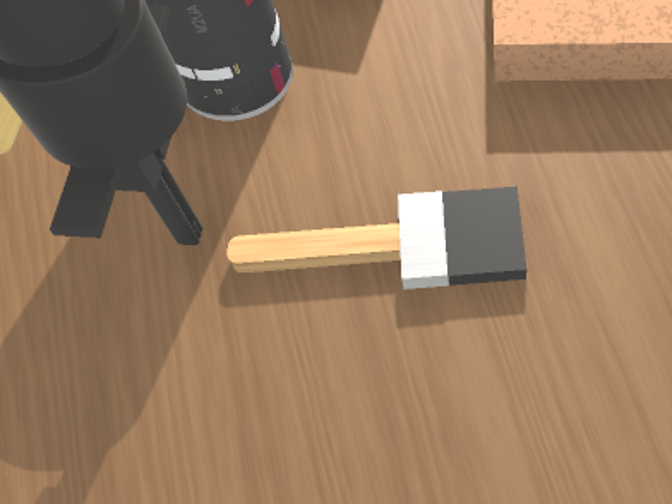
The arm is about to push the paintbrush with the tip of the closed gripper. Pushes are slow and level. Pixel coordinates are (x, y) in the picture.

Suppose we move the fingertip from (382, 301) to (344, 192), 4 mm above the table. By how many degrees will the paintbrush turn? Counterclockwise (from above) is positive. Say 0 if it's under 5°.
-35
